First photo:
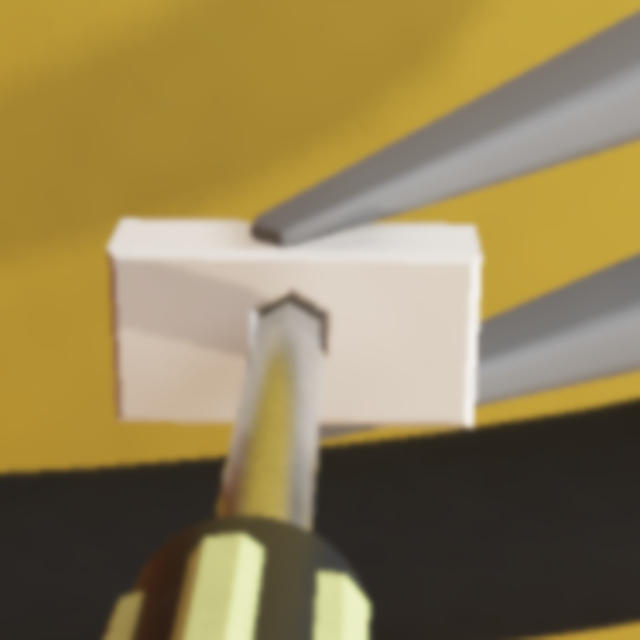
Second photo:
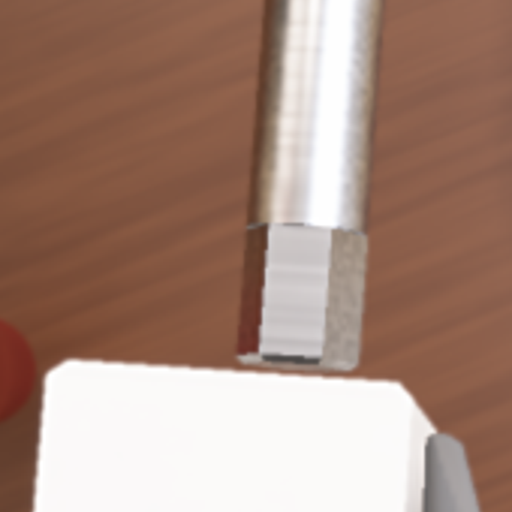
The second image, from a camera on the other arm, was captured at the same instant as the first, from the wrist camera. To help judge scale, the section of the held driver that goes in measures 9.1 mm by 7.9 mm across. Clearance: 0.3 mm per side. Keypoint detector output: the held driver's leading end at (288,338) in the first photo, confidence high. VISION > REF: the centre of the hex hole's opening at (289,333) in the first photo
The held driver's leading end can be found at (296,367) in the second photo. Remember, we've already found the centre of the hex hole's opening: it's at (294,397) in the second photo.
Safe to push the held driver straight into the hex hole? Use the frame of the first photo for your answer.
Yes. It's lined up and straight, so slide it straight in.
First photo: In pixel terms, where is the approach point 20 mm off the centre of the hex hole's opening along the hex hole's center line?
(282,382)
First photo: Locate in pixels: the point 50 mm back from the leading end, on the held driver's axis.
(269,480)
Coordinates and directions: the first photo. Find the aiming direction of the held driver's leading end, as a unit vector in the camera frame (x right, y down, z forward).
[0.01, -0.50, 0.87]
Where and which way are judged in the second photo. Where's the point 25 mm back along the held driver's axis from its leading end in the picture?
(322,36)
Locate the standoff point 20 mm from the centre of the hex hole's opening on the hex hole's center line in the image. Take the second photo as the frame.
(314,131)
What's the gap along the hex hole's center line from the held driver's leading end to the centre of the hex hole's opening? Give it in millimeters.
2 mm
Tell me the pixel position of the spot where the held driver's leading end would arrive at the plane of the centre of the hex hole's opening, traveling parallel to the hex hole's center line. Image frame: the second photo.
(294,397)
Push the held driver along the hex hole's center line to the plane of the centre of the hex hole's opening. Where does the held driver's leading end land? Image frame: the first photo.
(289,333)
